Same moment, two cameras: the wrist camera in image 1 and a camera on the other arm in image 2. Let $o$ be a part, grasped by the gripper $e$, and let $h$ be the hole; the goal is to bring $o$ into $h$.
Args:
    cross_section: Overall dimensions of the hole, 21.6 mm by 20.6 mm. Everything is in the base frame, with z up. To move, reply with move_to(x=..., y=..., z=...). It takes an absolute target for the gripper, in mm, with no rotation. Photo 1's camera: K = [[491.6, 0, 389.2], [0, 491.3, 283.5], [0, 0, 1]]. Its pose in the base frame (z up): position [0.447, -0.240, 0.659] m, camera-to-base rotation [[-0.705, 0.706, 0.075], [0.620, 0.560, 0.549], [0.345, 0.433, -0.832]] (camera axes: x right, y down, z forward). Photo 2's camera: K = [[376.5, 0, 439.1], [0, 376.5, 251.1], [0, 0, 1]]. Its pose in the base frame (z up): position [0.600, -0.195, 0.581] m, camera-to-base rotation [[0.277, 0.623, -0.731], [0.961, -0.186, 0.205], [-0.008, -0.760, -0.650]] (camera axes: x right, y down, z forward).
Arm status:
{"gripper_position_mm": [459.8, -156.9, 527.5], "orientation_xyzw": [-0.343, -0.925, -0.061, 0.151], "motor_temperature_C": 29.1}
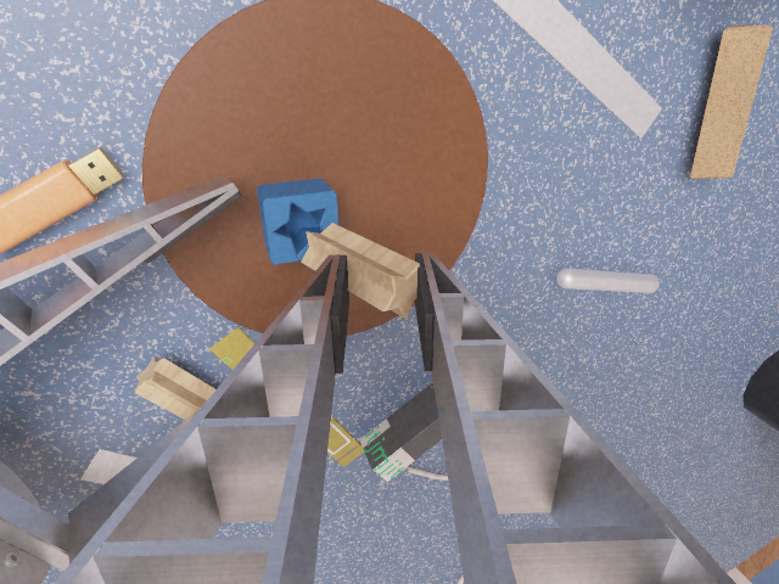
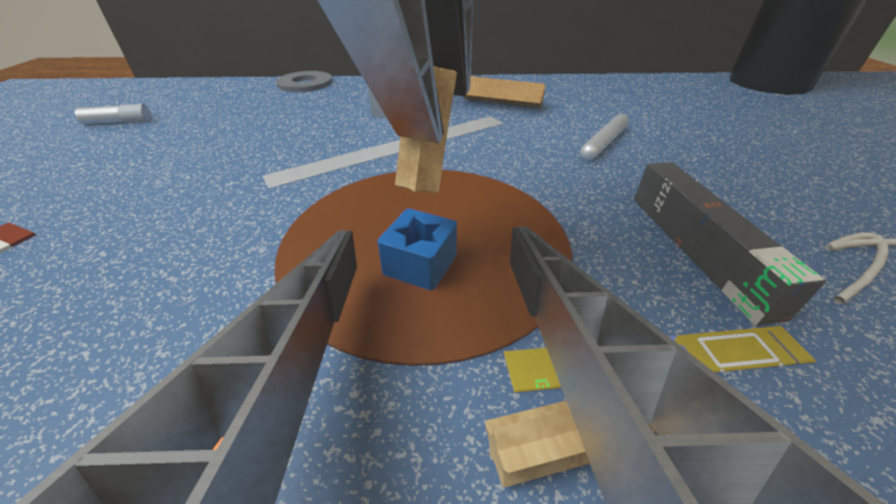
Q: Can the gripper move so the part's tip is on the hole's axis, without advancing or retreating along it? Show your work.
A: Now at [459.8, -156.9, 527.5]
Move by [1.7, -1.0, 0.0]
x: 459.8 + 1.7 = 461.5
y: -156.9 - 1.0 = -157.9
z: 527.5 + 0.0 = 527.5
Final answer: move_to(x=461.5, y=-157.9, z=527.5)
